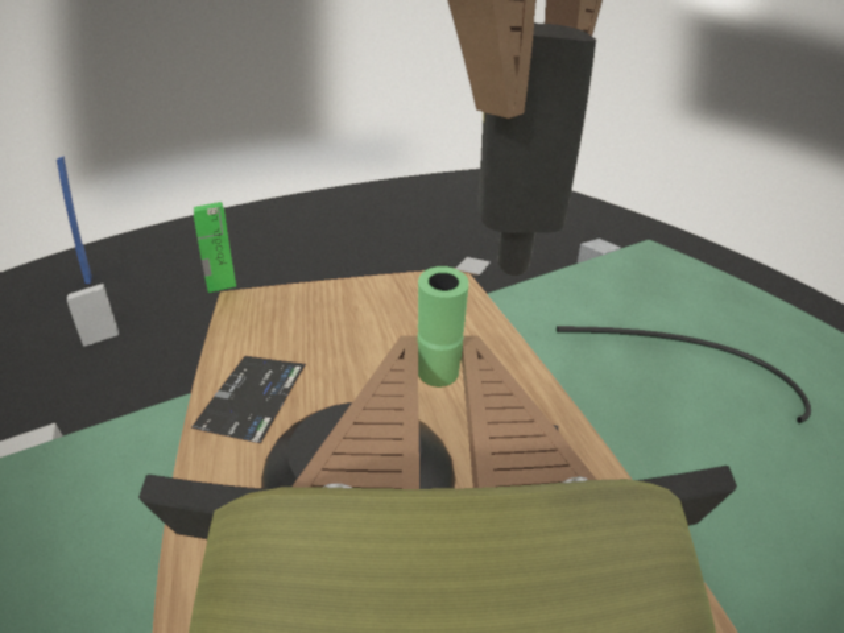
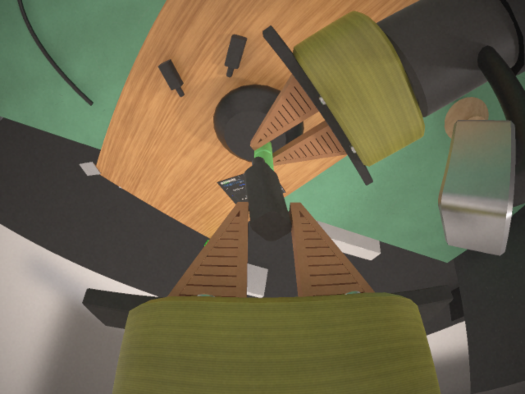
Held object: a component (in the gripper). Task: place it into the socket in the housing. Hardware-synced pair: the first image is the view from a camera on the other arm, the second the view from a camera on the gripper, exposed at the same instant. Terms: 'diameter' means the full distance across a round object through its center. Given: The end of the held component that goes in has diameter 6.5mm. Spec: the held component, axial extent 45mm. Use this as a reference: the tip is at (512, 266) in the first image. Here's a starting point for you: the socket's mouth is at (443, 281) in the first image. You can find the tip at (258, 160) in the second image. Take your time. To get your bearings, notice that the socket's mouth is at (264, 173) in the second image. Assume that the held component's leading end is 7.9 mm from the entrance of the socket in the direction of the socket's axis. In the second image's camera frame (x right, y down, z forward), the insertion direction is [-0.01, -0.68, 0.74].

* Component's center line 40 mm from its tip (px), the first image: (537, 59)
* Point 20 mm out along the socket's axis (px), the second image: (265, 197)
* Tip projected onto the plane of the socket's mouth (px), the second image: (257, 152)
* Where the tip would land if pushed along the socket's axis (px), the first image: (507, 298)

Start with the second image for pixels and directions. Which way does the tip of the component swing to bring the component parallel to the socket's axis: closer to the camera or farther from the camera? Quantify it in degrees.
Closer, 1.7°

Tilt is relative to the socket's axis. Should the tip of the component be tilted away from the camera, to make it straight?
No

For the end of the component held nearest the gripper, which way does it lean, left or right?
right

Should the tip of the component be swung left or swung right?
It should be swung right.

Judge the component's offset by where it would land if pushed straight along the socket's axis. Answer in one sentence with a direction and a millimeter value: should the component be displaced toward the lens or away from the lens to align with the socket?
It should be displaced 14 mm away from the lens.

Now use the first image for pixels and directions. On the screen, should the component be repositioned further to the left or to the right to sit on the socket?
It should be repositioned further to the left.

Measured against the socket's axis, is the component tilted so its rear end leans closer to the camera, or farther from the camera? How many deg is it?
Closer, 6.2°

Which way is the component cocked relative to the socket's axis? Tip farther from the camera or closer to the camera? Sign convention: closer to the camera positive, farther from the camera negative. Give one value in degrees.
-6.2

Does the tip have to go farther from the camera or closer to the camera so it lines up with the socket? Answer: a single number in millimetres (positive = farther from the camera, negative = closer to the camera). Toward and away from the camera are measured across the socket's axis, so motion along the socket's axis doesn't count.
3

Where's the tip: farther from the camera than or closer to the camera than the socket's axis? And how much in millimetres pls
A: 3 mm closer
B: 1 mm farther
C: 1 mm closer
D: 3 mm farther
A
